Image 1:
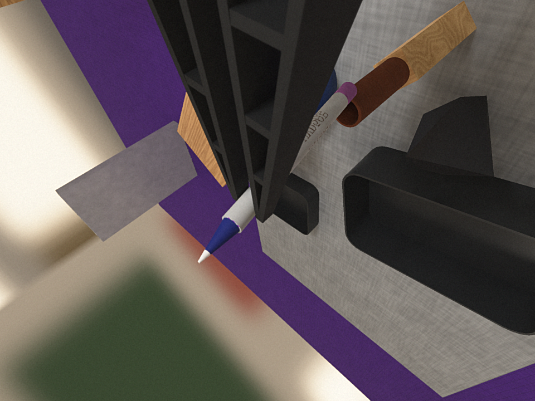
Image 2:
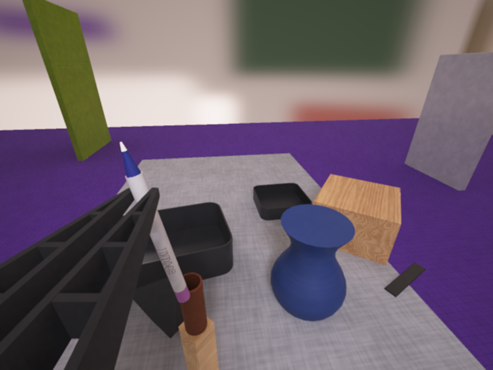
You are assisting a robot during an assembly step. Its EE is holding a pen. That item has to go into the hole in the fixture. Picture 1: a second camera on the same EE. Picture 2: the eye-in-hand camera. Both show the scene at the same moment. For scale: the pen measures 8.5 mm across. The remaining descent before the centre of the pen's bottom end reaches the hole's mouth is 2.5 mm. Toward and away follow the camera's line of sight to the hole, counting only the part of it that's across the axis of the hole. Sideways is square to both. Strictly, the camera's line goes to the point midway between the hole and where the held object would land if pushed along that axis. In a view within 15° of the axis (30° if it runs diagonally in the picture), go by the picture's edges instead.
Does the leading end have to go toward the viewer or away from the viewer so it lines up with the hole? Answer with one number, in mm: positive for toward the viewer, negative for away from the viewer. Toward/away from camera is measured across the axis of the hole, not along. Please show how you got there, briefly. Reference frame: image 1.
Image 1: leading end at [349, 88], hole at [345, 112]
Image 2: leading end at [184, 298], hole at [189, 281]
Let g be the gap along the axis, d the offset away from image 1's camera, and s the offset downward in image 1
s ≈ -8.2 mm
In image 1 it looks -8.1 mm out along the axis: 0.7 g + 0.72 d + 0.02 s = -8.1
In image 2 it looks -5.1 mm across the axis (right is positive): 0.77 d - 0.64 s = -5.1
Solving: g = 2.5 mm, d = -13.4 mm
Final answer: -13.4
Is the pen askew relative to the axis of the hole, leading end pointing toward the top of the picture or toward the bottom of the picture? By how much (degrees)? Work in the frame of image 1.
up, 8°
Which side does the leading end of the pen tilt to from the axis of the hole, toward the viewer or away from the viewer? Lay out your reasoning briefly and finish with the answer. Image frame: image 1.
If it were straight, the pen would be seen about 42° from end-on
It's seen about 38° from end-on
Its back end leans 42 - 38 = 4° toward the viewer, so its leading end points away from the viewer
Final answer: away
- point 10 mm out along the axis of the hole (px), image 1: [334, 121]
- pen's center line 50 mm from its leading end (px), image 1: [297, 149]
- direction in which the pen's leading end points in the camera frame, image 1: [0.57, -0.68, 0.46]
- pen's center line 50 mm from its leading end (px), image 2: [161, 241]
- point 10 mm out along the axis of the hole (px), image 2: [188, 272]
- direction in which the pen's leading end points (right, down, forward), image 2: [0.16, 0.89, 0.44]
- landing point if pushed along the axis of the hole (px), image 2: [184, 300]
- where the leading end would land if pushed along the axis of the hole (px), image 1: [352, 86]
